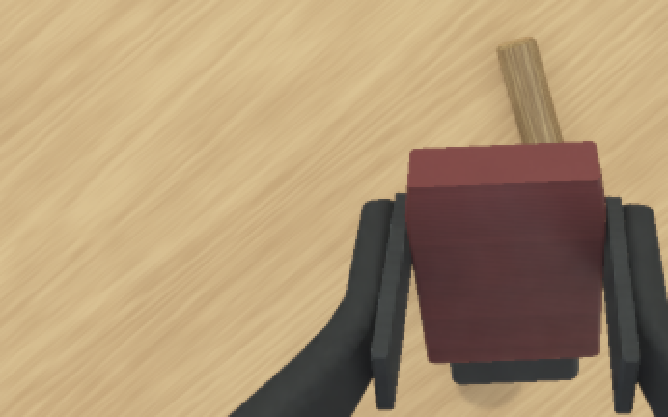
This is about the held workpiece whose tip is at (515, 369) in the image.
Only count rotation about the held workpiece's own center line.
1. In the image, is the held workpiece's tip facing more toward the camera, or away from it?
away
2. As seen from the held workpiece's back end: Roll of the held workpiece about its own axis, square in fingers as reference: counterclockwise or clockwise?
counterclockwise
